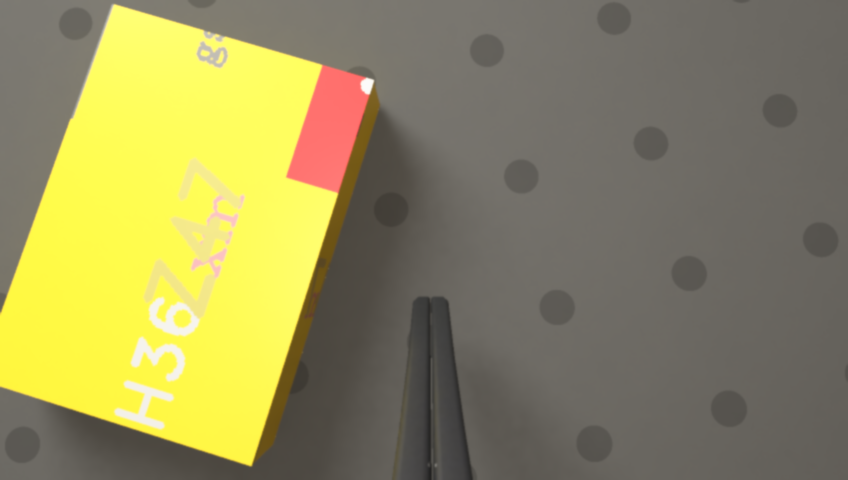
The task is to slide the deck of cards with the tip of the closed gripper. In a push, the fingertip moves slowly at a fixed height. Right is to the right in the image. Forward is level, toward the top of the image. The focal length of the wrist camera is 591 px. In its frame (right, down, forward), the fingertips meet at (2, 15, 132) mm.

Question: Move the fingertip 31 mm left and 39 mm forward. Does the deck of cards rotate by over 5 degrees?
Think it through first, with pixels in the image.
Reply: The push goes from (430, 304) to (293, 134).
In the image, it goes mostly up.
The center of mass is at (195, 230). Projected to the push's height, it's at (190, 229).
The push's line passes right of the center of mass.
Pushing up, right of the center of mass, turns it counterclockwise.
Answer: Yes
